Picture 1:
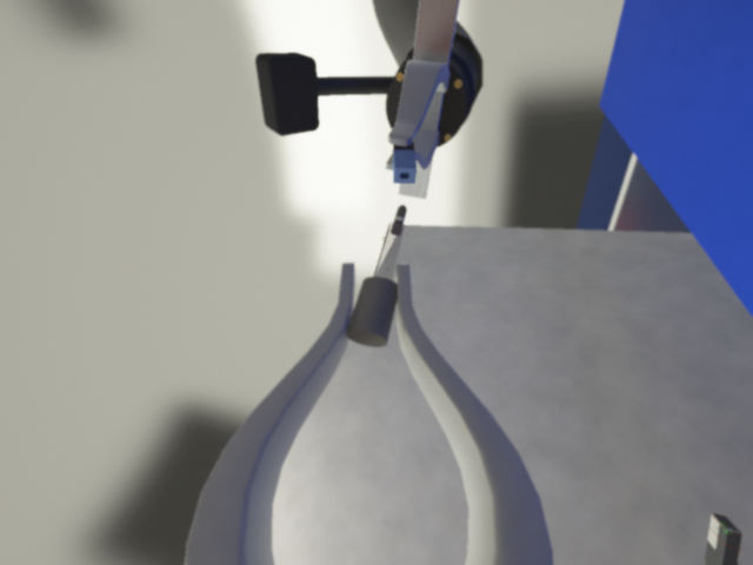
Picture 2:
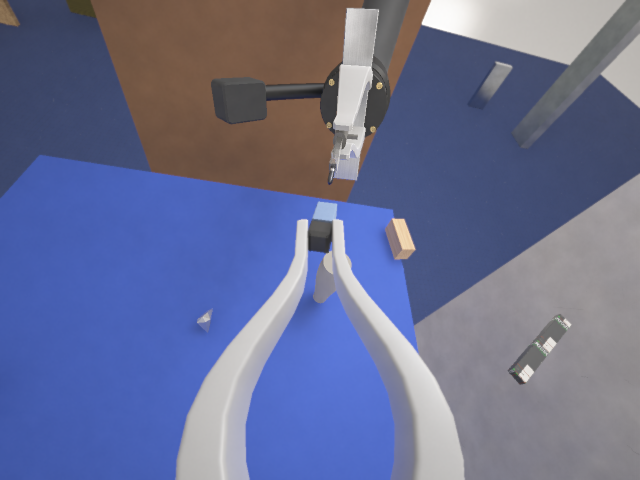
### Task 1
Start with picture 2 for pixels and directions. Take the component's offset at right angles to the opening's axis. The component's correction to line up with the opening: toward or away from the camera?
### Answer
Away
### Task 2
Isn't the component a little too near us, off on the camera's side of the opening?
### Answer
Yes
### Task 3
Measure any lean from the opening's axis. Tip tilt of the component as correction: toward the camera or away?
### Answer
As correction, the tip should be tilted 12° toward the camera.
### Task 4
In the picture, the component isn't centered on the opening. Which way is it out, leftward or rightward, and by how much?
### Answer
Leftward, 2.9 mm
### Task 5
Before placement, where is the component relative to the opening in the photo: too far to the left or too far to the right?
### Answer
It's too far to the left.
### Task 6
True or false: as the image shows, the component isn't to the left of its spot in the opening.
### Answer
False
